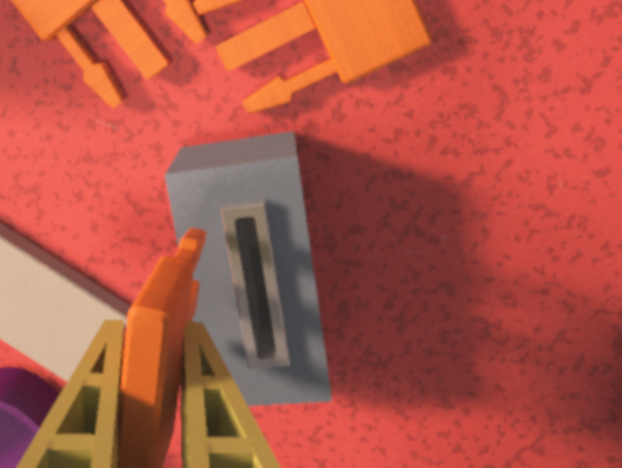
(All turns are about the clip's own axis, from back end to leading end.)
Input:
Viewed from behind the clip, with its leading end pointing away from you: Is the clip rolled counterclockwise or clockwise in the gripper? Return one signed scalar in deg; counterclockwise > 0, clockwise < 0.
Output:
-4
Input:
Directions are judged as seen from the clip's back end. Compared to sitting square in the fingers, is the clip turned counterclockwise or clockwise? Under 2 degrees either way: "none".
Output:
Clockwise
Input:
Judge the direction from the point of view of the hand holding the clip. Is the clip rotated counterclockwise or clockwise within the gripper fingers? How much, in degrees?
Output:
Clockwise, 4 degrees
